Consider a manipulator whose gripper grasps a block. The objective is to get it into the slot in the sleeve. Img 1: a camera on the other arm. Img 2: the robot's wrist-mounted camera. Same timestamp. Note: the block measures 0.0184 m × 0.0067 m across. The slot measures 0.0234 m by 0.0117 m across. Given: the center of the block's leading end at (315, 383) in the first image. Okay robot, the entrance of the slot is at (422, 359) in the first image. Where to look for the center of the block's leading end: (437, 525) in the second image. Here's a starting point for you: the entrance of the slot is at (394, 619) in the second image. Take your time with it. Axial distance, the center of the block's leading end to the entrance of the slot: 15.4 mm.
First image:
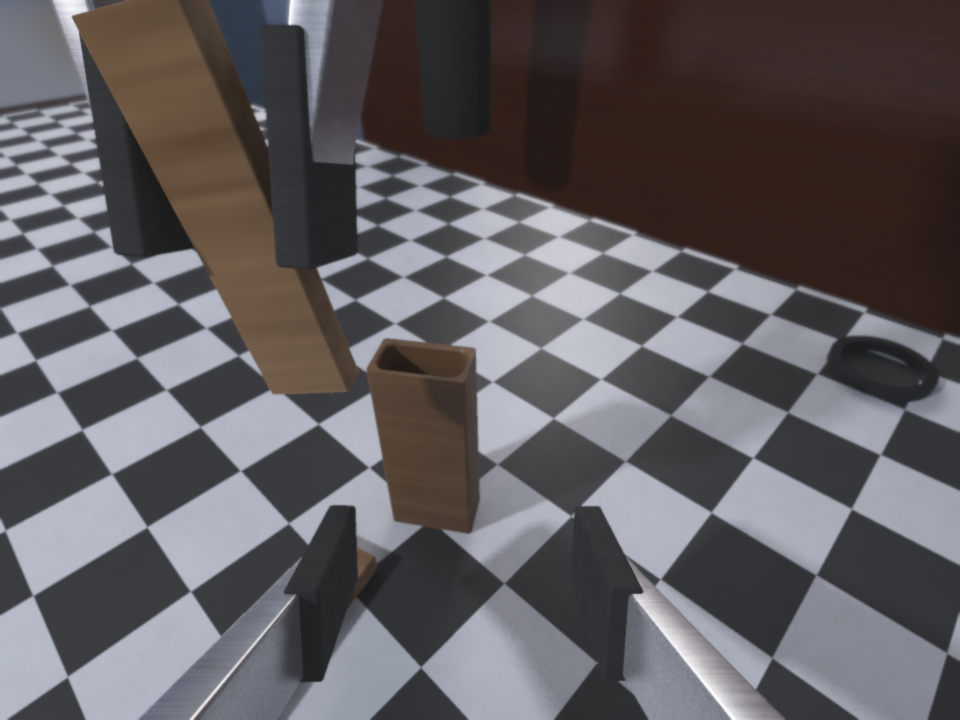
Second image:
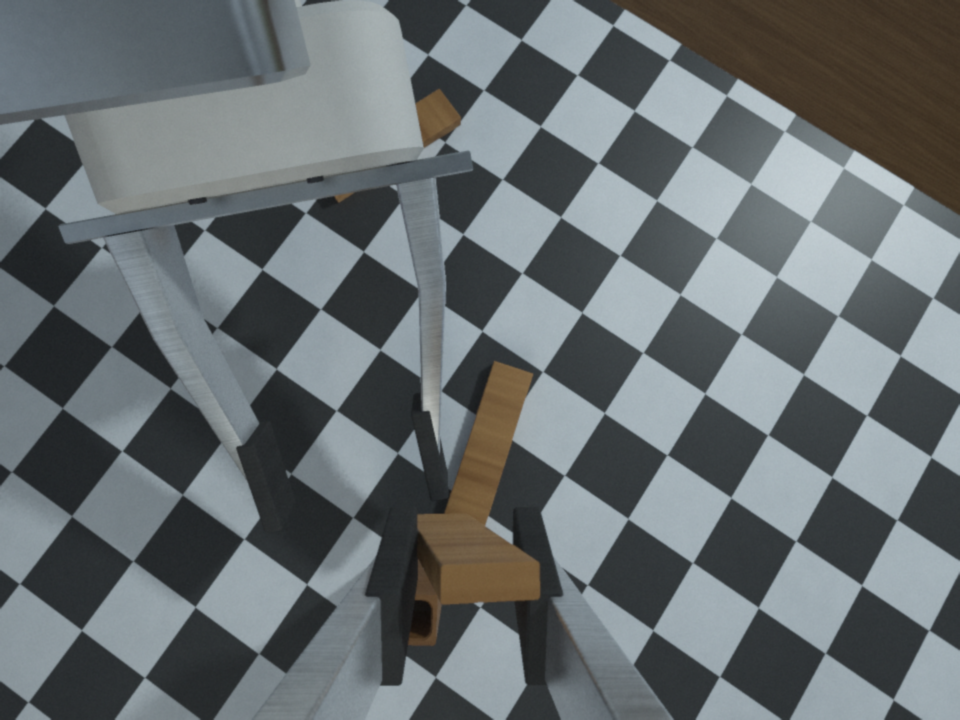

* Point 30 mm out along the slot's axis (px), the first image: (412, 259)
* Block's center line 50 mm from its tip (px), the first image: (205, 147)
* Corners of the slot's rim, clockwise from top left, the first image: (388, 342), (468, 351), (459, 377), (373, 367)
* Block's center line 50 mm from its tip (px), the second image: (469, 559)
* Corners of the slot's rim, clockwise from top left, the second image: (358, 598), (431, 600), (430, 639), (356, 637)
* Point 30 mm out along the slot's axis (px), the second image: (380, 653)
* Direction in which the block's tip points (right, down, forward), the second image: [-0.21, 0.14, 0.97]
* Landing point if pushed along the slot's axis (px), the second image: (440, 518)
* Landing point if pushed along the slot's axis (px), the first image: (329, 434)

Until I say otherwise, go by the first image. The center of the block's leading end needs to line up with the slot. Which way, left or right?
Right

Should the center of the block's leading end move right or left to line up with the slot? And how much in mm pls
Right, 25.7 mm

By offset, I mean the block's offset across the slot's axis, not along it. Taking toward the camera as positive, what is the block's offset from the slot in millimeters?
22.5 mm

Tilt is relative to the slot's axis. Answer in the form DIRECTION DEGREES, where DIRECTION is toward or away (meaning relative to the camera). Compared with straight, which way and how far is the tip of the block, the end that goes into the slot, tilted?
toward 5

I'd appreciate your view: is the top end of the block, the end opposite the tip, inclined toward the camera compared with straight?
No

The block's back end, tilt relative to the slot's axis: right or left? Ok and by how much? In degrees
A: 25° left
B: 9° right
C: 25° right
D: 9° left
D

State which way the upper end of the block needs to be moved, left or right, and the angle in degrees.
Right, 9 degrees
